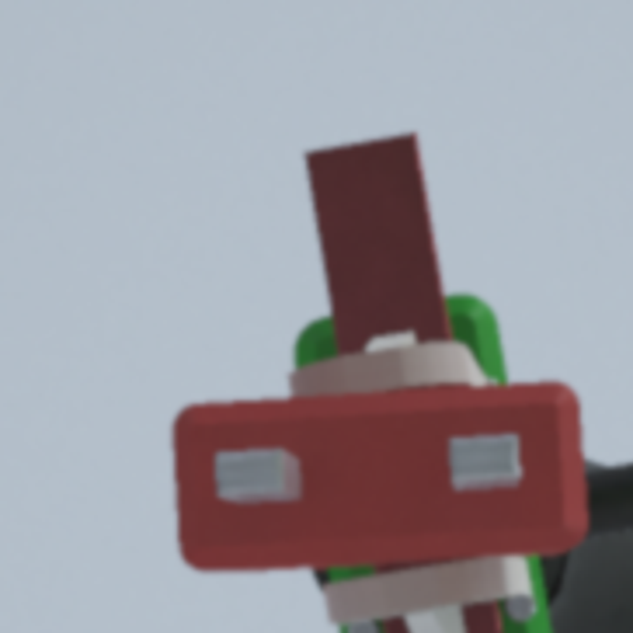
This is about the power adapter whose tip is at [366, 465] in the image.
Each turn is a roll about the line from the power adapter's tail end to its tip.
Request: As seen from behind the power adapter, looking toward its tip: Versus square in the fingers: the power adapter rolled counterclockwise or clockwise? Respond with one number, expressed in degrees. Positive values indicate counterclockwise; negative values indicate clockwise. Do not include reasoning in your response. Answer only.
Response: +6
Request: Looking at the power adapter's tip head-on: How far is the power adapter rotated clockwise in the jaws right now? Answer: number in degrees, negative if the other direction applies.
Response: +6
